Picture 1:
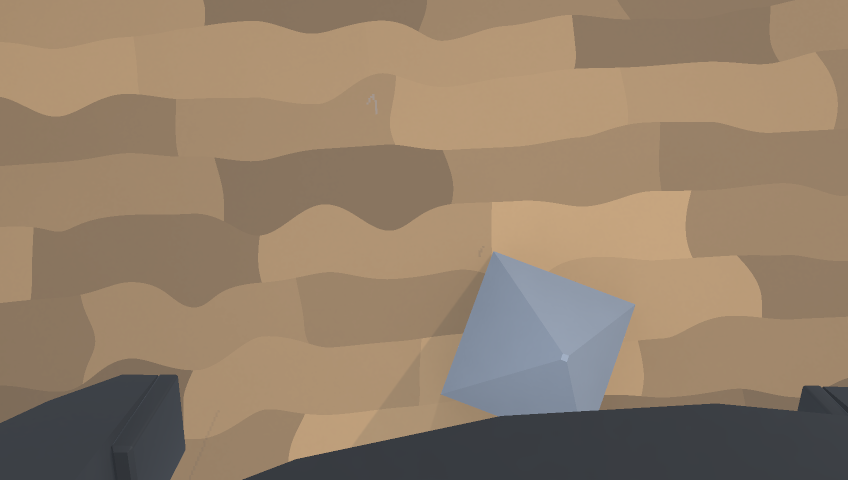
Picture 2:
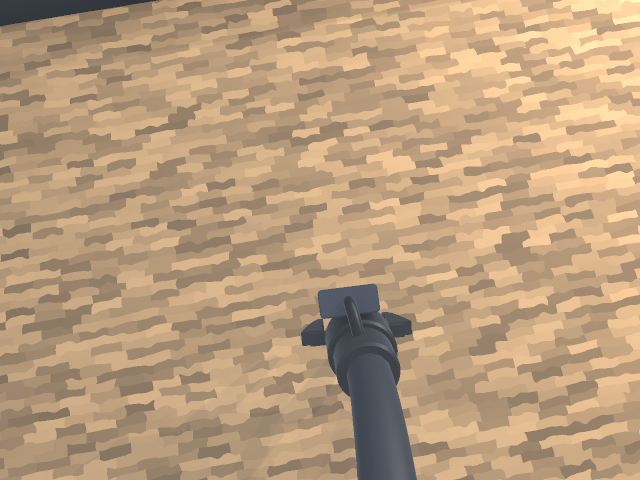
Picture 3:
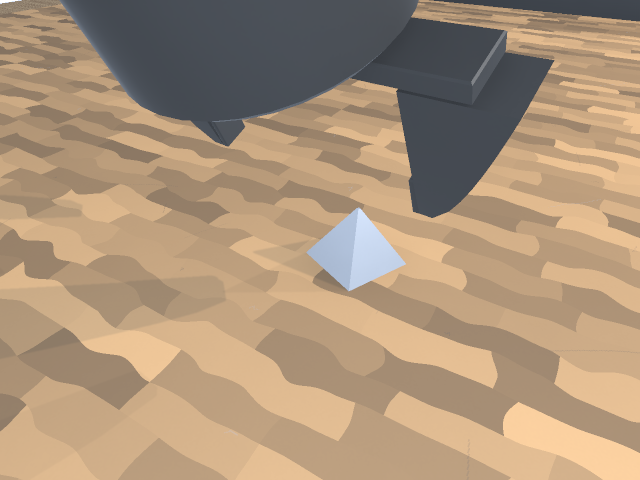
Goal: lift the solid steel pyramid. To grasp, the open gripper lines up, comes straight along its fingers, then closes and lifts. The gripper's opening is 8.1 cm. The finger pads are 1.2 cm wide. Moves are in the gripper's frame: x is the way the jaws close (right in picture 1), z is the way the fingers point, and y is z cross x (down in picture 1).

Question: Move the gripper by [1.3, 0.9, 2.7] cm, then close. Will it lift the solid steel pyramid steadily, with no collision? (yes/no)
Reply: no

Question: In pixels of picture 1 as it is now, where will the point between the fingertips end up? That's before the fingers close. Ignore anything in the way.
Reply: [546, 375]
